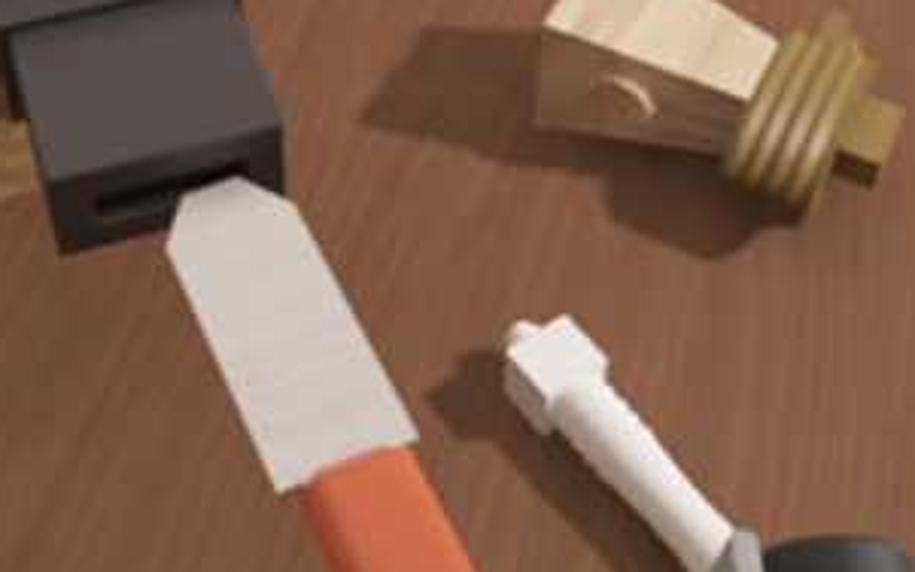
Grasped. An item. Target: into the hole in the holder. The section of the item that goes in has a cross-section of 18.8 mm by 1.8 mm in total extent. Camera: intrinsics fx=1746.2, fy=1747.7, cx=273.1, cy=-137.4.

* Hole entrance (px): (171, 191)
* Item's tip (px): (210, 188)
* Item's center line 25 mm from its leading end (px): (277, 324)
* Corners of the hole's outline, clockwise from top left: (92, 198), (246, 159), (247, 185), (95, 223)
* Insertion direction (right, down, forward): [-0.29, -0.61, 0.74]
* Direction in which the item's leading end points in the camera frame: [-0.38, -0.58, 0.72]
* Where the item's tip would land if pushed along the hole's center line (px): (205, 173)
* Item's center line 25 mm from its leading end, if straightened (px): (260, 330)

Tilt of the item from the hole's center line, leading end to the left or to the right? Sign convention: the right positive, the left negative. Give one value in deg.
-5.7

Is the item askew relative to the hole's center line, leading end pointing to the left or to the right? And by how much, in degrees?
5.7° left

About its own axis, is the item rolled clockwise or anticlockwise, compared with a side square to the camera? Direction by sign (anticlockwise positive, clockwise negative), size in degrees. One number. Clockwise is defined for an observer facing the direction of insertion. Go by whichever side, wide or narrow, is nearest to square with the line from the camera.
-13.8

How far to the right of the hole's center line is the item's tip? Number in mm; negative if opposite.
5.5

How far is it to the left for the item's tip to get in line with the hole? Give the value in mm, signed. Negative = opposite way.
5.5

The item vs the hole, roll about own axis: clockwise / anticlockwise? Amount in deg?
0.0°

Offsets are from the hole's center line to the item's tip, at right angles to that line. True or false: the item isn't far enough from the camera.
True

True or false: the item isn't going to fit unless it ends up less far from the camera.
False
